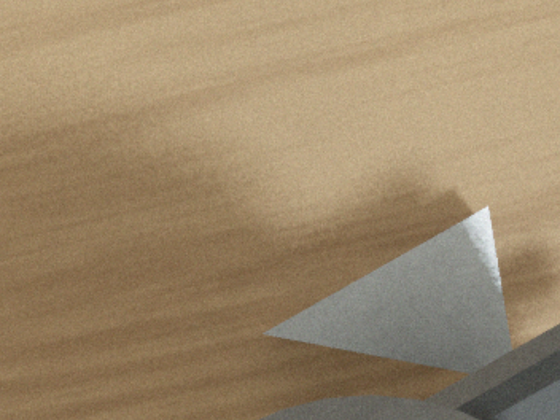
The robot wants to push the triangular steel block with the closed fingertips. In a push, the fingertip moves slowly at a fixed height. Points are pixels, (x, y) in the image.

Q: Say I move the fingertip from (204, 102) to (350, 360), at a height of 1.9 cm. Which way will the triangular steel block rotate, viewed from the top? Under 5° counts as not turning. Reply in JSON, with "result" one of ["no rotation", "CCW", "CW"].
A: {"result": "CCW"}
